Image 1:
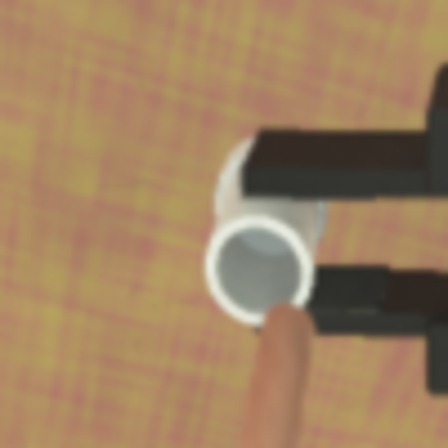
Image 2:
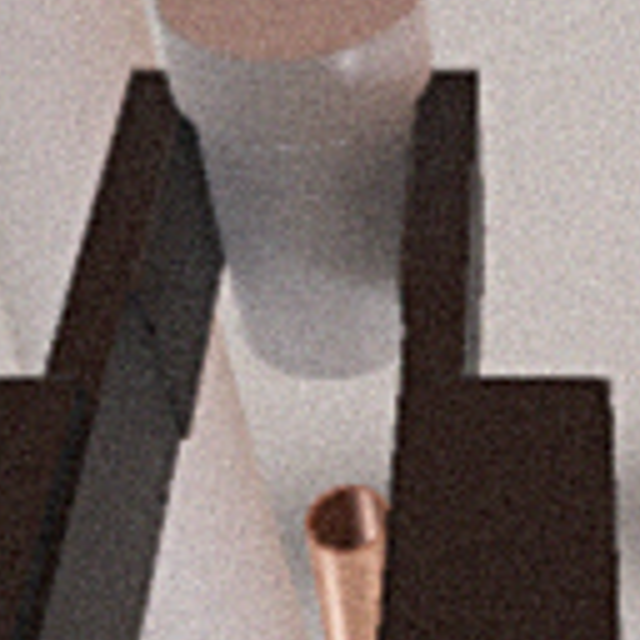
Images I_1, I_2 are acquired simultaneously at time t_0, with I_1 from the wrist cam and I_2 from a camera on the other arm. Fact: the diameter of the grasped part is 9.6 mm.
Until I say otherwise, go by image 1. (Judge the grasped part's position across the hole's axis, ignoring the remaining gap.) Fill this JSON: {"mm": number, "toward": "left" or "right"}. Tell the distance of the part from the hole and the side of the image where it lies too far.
{"mm": 7.0, "toward": "right"}

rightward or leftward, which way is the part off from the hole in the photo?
rightward

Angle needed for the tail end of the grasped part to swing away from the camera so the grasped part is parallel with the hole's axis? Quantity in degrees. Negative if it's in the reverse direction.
0

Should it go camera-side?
No.

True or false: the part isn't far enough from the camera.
True

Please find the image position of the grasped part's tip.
[288, 329]

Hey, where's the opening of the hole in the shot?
[259, 272]

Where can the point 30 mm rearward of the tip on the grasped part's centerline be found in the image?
[275, 410]

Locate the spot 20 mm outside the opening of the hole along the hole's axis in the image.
[250, 317]

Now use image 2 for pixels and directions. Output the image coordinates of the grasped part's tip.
[347, 518]

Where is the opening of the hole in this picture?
[337, 306]

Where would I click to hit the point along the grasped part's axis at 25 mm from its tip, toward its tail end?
[364, 638]

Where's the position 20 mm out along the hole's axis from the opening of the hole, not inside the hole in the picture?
[354, 428]

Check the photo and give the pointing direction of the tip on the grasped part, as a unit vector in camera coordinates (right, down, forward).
[0.01, -0.74, -0.67]

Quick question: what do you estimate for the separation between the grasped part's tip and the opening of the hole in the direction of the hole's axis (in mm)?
26.8 mm

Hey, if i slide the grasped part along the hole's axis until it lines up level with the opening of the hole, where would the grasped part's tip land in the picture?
[322, 360]

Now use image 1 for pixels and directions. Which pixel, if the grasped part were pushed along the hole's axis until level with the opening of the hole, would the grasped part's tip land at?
[297, 268]
